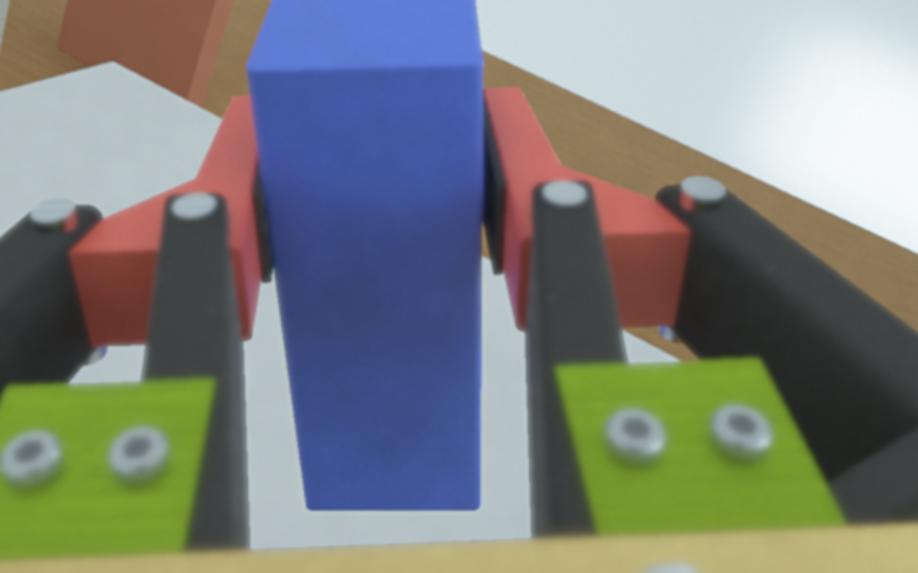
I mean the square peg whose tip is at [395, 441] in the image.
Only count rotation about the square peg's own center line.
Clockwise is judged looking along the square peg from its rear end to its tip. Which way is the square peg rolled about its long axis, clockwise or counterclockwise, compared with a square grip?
clockwise

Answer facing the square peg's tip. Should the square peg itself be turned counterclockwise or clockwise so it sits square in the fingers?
clockwise

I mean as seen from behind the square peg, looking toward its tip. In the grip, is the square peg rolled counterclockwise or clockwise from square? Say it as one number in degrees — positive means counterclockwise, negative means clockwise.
-4
